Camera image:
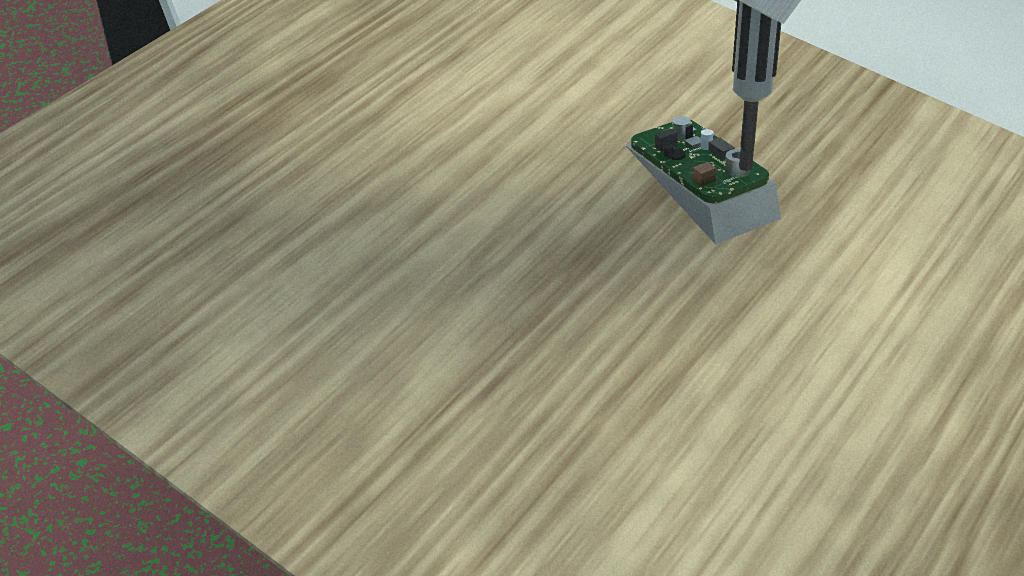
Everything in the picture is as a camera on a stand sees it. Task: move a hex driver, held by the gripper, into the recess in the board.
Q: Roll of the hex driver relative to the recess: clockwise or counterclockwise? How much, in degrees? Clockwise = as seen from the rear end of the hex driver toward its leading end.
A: Can't tell exactly from this view: probably between 3° clockwise and 31° counterclockwise. I'd look again from closer, or from another side.

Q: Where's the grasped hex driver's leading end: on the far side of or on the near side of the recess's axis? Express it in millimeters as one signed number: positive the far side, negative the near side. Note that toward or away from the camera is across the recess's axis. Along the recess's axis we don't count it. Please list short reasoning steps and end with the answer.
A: Leading end at (745, 168), recess at (738, 155)
Gap along the axis ≈ 0.2 mm
Pushed straight in, it lands at (745, 168)
Its miss has a component of 13.1 px to the near side
Scale that way ≈ 1.28 px/mm
Offset = 13.1 / 1.28 = 10.2 mm
Final answer: -10.2

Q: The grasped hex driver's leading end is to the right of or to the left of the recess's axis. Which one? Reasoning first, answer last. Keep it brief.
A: Leading end at (745, 168), recess at (738, 155)
Gap along the axis ≈ 0.2 mm
Pushed straight in, it lands at (745, 168)
Its miss has a component of 7.7 px right
Scale that way ≈ 2.54 px/mm
Offset = 7.7 / 2.54 = 3.0 mm
Final answer: Right

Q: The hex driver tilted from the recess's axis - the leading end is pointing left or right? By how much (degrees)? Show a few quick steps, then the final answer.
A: Leading end at (745, 168)
50 mm back along its center line: (755, 50)
If it were straight, that would be at (751, 52)
The difference has a component of 4.0 px right
At about 2.74 px/mm, that's 4.0 / 2.74 = 1.5 mm
Its rear end leans asin(1.5 / 50) = 2° that way, so its leading end points left
Final answer: 2° left
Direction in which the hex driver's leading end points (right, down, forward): [0.03, 0.82, 0.58]
